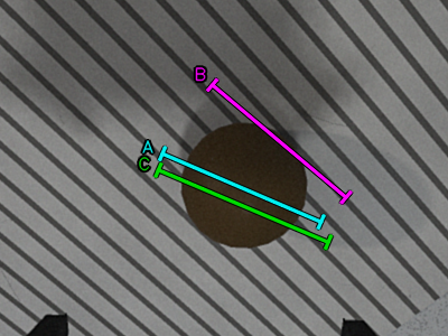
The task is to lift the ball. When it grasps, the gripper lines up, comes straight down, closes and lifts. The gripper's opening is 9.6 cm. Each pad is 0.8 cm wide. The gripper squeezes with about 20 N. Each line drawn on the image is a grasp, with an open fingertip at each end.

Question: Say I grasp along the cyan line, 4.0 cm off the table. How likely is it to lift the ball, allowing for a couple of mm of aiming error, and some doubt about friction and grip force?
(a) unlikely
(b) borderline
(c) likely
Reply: c
